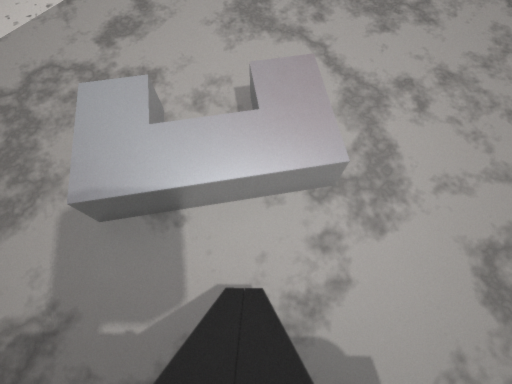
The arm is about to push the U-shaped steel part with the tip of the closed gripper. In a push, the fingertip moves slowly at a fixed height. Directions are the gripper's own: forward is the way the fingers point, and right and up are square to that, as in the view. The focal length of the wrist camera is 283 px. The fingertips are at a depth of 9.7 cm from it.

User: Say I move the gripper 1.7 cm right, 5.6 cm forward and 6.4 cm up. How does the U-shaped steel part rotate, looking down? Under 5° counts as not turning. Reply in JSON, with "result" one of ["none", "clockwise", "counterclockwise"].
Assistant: {"result": "counterclockwise"}

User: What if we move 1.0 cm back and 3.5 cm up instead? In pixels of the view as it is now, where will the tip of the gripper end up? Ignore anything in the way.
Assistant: [241, 215]

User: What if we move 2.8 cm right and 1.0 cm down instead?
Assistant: [325, 322]

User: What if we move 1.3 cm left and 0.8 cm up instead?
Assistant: [206, 277]
